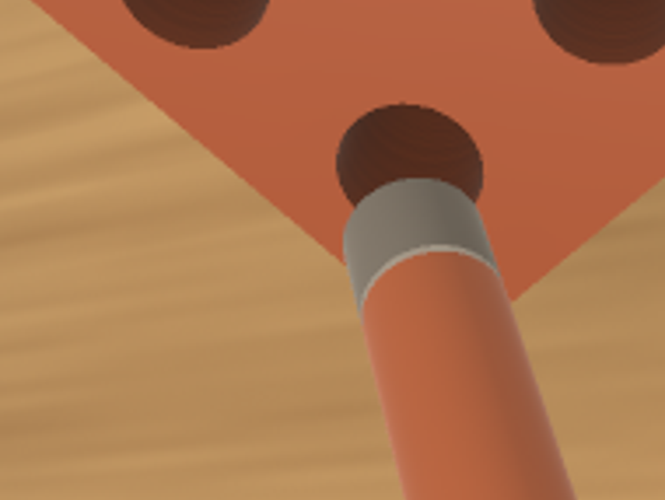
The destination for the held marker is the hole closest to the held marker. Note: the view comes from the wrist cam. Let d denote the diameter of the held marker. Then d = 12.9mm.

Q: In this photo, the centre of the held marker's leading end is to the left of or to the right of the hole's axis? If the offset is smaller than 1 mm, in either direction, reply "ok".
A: Right
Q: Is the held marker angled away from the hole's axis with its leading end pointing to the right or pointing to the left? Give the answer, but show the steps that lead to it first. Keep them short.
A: Leading end at (412, 233)
30 mm back along its center line: (467, 422)
If it were straight, that would be at (364, 421)
The difference has a component of 99.6 px to the right
At about 12.36 px/mm, that's 99.6 / 12.36 = 8.1 mm
Its rear end leans asin(8.1 / 30) = 16° that way, so its leading end points to the left
So: Left
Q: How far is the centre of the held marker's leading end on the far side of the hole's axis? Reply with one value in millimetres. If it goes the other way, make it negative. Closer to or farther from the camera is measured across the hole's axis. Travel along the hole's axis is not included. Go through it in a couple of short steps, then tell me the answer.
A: Leading end at (412, 233), hole at (410, 170)
Gap along the axis ≈ 16.0 mm
Pushed straight in, it lands at (433, 150)
Its miss has a component of 25.0 px nearer to the camera
Scale that way ≈ 8.91 px/mm
Offset = 25.0 / 8.91 = 2.8 mm
So: -2.8
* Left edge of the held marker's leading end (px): (353, 226)
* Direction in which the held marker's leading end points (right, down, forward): [-0.25, -0.57, 0.78]
